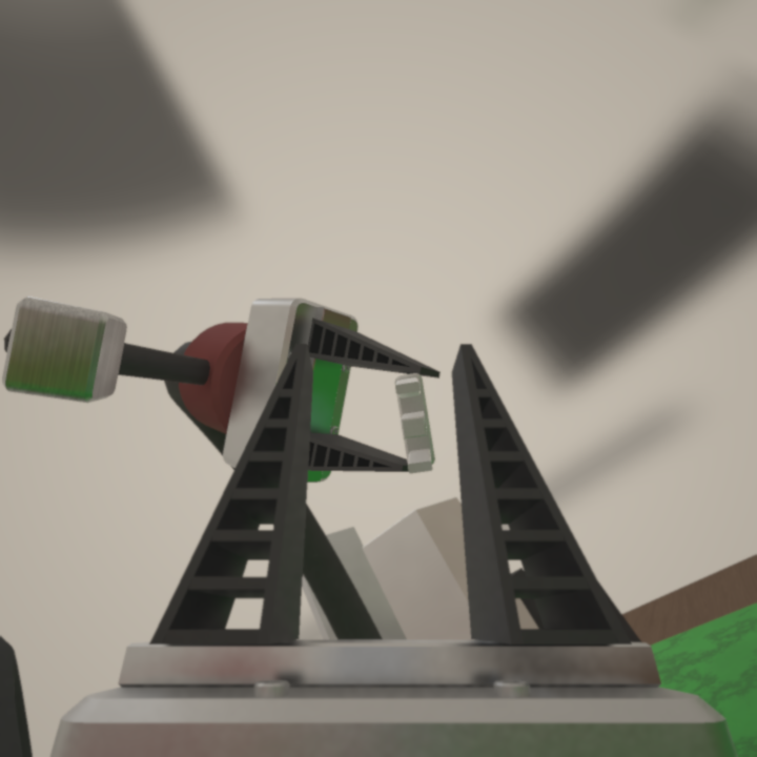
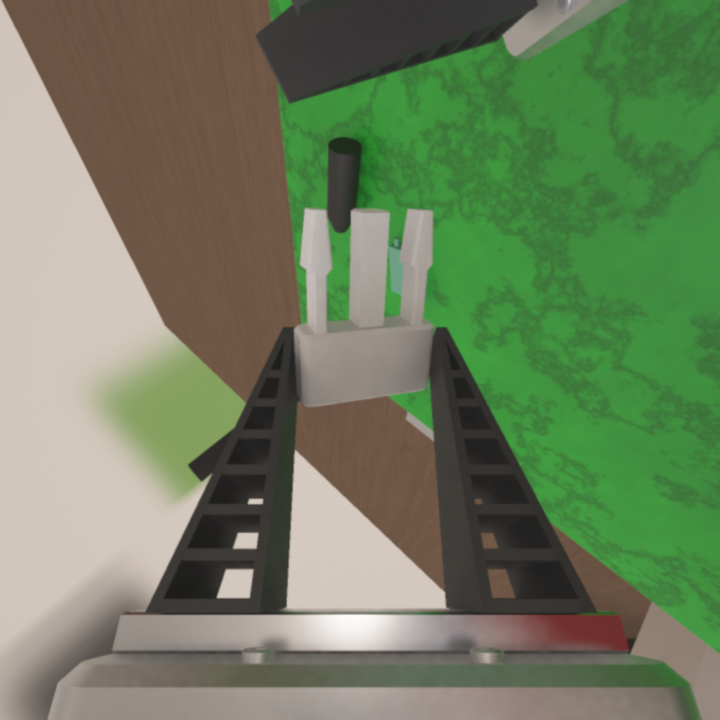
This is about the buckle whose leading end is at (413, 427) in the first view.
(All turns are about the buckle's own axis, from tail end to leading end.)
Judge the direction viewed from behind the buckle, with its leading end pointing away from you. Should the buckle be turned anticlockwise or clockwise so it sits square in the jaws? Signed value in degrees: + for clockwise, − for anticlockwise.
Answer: -19
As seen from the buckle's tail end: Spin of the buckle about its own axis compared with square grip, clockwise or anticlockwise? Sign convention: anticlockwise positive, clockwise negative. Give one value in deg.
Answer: -19
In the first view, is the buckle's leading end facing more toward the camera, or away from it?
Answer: toward
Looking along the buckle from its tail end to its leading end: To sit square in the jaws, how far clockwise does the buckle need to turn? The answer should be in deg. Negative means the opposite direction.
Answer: -19
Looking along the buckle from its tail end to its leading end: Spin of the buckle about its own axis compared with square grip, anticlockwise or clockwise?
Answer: clockwise
